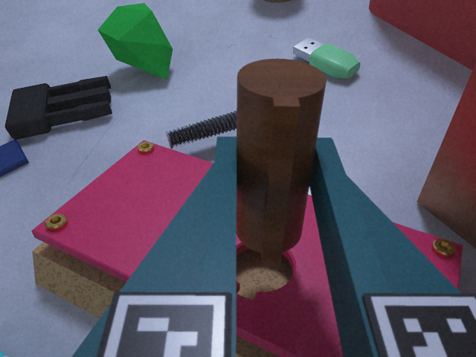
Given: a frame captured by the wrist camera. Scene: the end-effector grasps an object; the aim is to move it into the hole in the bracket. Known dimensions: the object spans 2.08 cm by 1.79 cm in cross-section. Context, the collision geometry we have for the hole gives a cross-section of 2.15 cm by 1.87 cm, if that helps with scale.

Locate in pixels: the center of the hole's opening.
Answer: x=261, y=263
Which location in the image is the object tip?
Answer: x=268, y=228
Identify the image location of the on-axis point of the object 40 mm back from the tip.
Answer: x=280, y=94
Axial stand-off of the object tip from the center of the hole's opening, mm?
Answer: 14.5 mm
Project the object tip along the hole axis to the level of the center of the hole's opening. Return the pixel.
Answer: x=265, y=262
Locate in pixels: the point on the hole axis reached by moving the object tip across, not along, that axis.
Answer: x=264, y=228
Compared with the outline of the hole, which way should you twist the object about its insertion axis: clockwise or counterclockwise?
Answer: Twist it clockwise.
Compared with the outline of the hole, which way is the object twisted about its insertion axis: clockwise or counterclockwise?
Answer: It's twisted counterclockwise.
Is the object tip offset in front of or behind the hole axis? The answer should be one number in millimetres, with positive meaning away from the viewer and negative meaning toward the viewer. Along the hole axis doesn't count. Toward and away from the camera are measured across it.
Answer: 0.4
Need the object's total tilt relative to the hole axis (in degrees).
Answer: 0°
